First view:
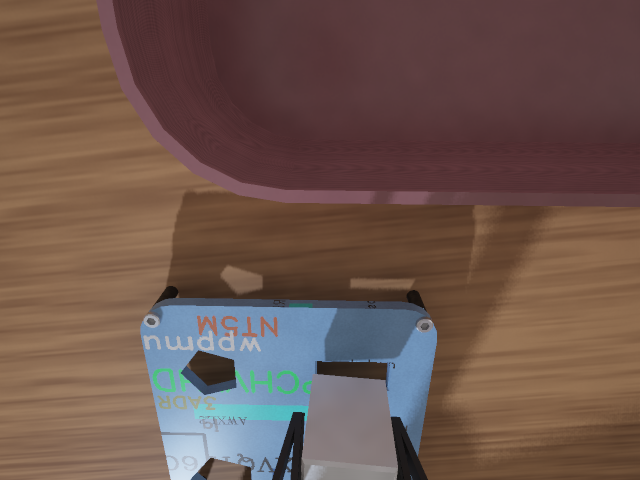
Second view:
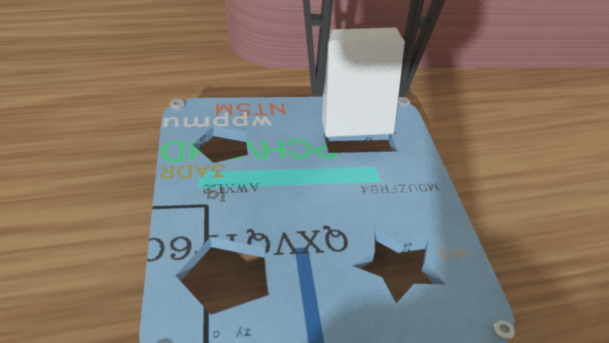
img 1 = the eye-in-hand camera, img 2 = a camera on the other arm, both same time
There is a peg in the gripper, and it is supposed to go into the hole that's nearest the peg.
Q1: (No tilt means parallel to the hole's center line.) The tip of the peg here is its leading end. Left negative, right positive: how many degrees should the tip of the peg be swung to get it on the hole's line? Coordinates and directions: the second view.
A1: -5°
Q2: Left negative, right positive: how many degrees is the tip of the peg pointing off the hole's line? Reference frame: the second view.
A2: 5°
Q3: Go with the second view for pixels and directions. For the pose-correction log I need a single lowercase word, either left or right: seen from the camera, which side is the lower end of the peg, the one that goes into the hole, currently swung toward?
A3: right
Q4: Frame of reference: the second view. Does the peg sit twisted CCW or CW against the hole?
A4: It sits twisted 2° CW.
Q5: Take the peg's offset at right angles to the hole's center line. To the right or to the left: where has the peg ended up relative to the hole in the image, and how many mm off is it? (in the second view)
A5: To the left, 2 mm
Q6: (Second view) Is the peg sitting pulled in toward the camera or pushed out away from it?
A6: Pulled in toward the camera, 1 mm.
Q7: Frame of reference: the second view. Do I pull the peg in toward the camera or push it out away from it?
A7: Push it out away from the camera, 1 mm.
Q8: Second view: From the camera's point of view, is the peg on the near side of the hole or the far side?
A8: The near side.
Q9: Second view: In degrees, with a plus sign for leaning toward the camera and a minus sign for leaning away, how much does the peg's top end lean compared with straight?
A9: -5°
